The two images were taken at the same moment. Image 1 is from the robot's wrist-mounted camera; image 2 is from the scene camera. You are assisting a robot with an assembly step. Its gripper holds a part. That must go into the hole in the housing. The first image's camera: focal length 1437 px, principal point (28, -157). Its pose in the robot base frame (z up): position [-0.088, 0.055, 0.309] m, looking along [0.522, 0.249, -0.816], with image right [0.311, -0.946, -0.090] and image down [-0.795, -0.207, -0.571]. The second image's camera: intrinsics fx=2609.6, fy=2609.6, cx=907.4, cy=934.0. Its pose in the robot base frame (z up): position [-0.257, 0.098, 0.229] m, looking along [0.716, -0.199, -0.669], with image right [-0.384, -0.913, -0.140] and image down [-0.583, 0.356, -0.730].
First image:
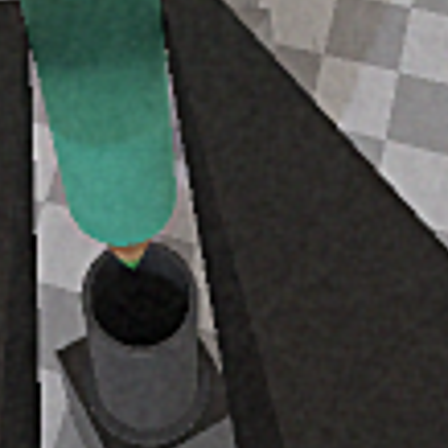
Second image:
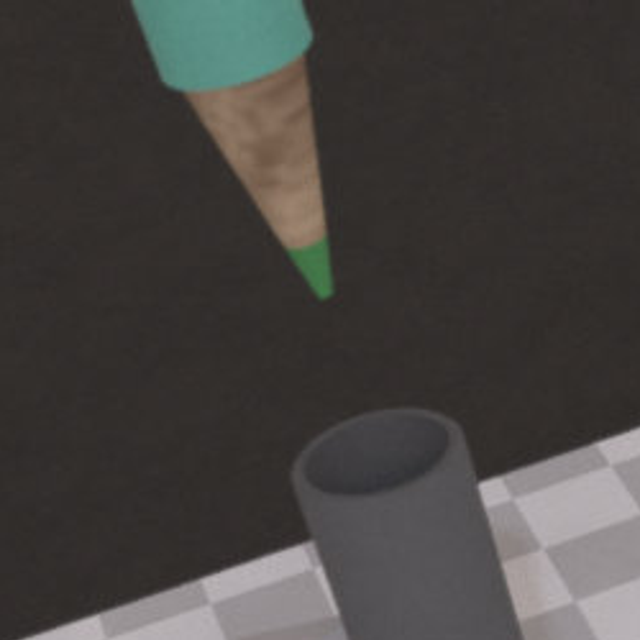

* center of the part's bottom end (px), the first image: (132, 263)
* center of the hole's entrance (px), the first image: (139, 295)
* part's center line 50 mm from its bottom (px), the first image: (105, 91)
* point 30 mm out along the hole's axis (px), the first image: (133, 222)
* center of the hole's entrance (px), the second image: (376, 453)
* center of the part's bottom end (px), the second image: (325, 294)
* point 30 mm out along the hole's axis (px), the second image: (285, 170)
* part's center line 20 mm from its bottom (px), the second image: (250, 91)
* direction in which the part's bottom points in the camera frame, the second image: [0.18, 0.73, 0.65]
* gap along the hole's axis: 18.2 mm
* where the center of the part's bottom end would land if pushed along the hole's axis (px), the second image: (379, 460)
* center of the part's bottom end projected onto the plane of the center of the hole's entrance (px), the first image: (136, 304)
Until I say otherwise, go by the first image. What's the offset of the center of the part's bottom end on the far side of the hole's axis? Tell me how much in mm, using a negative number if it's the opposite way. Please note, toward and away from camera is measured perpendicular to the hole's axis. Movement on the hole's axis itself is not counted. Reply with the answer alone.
-1.3
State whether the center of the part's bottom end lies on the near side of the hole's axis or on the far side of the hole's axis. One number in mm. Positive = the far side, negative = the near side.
-1.3
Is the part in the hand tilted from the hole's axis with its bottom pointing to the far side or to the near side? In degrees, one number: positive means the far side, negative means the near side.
-2
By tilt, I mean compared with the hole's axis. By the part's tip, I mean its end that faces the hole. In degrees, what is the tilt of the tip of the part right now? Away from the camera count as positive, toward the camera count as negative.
-2°
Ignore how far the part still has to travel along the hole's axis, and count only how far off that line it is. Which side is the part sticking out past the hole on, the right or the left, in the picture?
left
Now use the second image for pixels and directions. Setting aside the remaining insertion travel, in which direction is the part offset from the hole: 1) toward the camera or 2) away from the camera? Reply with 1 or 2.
1
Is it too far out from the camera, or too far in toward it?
Too far in toward the camera, 1.4 mm.
